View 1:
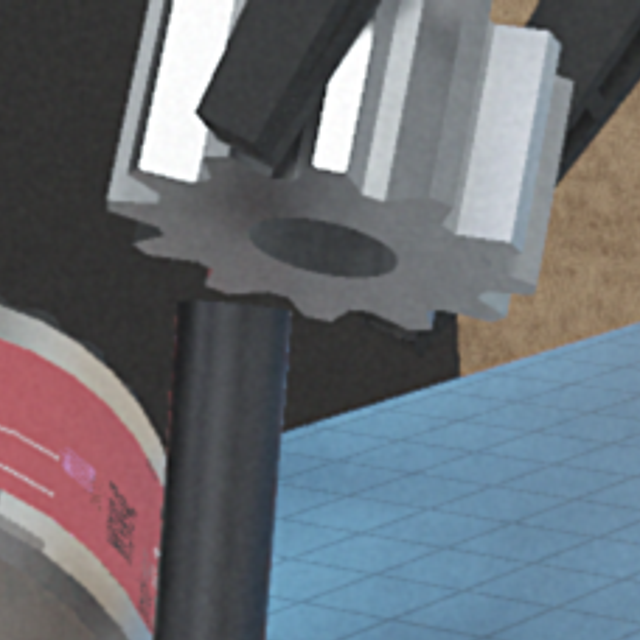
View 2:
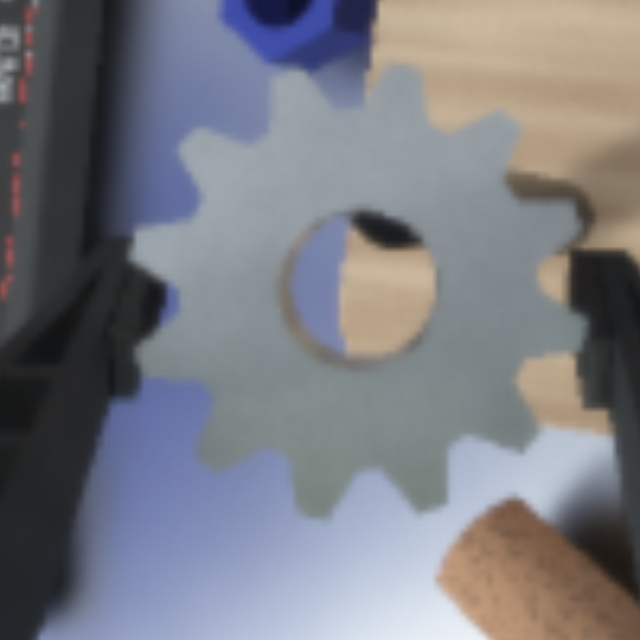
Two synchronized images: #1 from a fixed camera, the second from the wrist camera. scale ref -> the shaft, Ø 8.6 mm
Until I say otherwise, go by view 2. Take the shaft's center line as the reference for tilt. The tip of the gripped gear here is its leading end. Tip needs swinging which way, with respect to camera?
Toward the camera.
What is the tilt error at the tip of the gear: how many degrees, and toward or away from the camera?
17° away from the camera
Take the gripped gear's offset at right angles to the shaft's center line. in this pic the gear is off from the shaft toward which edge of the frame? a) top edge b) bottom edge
b
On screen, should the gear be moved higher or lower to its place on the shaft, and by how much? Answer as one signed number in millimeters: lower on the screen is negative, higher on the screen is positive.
+7 mm
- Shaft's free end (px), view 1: (234, 307)
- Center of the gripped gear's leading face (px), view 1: (323, 248)
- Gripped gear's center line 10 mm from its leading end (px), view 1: (347, 126)
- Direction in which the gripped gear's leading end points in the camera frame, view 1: [-0.16, 0.96, -0.23]
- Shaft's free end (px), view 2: (394, 196)
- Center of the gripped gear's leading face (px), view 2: (364, 284)
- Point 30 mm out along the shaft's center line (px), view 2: (264, 180)
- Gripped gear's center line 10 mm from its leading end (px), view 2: (361, 287)
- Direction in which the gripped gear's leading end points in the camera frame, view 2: [-0.02, 0.06, 1.00]
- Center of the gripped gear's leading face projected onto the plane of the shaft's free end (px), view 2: (382, 284)
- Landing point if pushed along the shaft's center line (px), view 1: (318, 311)
